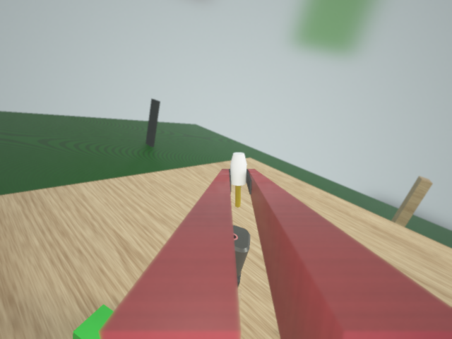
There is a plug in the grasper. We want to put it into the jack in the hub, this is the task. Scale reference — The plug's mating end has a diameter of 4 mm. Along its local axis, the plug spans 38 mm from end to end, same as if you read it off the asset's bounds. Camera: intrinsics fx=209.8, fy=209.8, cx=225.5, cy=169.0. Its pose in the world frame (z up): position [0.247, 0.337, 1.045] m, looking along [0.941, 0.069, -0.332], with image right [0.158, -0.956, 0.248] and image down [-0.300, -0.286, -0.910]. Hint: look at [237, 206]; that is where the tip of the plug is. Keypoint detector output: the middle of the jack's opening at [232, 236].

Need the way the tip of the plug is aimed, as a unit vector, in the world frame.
[-0.02, -0.25, -0.97]

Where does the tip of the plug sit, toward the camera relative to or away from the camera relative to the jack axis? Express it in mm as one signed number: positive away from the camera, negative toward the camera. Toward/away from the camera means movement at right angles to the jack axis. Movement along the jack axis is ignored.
+9.8

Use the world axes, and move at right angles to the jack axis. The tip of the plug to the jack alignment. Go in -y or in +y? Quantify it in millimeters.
2.6 mm -y

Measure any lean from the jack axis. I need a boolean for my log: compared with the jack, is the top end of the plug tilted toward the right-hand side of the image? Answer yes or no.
no

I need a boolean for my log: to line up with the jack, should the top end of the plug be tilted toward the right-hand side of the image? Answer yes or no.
yes

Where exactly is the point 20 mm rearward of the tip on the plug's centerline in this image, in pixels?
[238, 180]

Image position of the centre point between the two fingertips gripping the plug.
[238, 174]

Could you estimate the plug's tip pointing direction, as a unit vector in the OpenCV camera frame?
[0.00, 0.96, 0.29]

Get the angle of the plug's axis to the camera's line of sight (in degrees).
63.3

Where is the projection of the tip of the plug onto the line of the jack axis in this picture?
[239, 214]

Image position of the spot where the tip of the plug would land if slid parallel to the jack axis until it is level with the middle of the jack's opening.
[231, 227]
